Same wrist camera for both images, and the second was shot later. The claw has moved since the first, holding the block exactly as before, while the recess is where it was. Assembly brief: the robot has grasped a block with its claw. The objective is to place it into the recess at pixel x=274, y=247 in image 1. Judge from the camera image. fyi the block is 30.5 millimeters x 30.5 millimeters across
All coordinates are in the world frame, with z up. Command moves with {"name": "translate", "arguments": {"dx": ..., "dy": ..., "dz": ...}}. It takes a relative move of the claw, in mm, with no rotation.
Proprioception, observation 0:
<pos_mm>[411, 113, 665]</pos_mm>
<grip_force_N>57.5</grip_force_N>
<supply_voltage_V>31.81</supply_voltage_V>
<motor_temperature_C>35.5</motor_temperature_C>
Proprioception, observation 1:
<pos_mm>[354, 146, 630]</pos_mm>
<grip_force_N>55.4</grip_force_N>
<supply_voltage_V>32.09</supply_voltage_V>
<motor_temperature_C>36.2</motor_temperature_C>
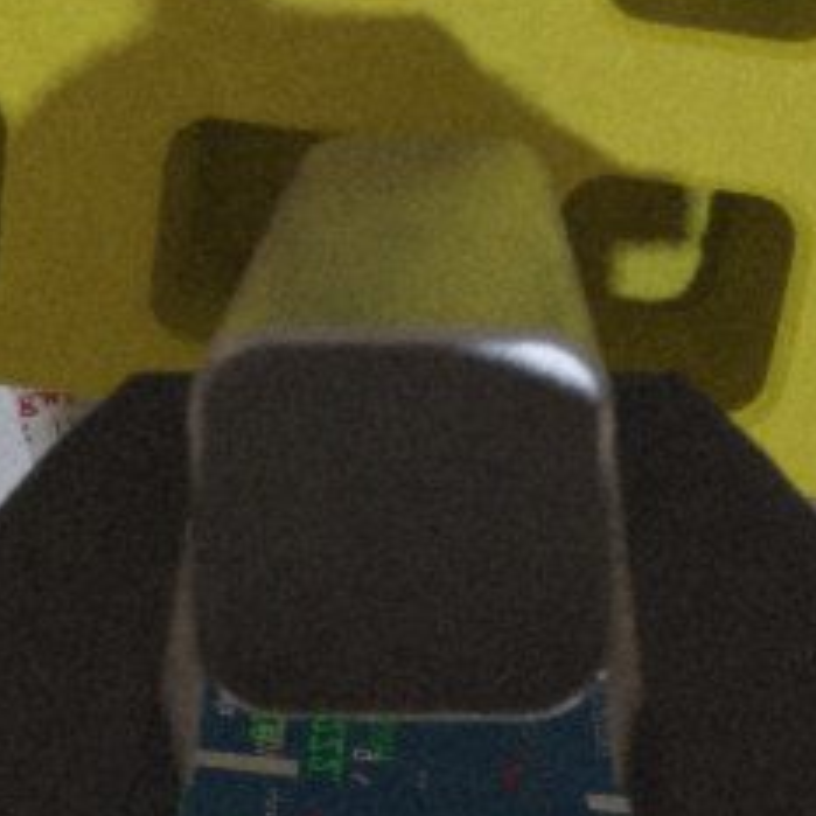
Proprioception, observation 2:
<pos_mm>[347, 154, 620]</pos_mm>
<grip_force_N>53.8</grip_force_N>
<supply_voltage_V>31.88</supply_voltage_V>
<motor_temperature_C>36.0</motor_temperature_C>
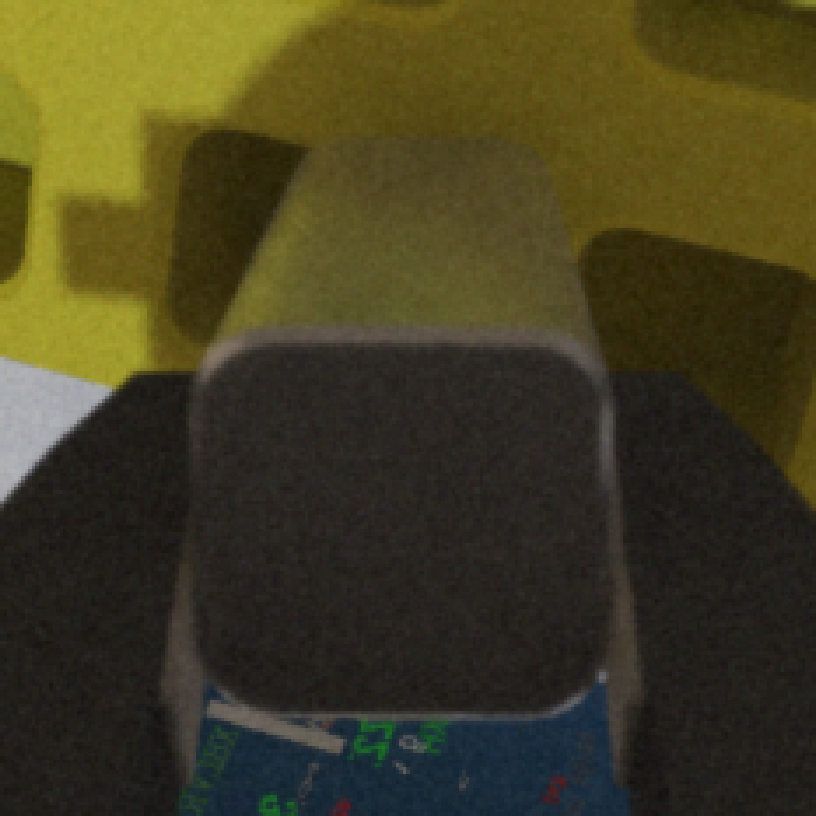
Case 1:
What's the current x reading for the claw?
347 mm
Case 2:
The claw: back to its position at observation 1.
{"name": "translate", "arguments": {"dx": 7, "dy": -8, "dz": 10}}
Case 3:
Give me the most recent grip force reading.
53.8 N
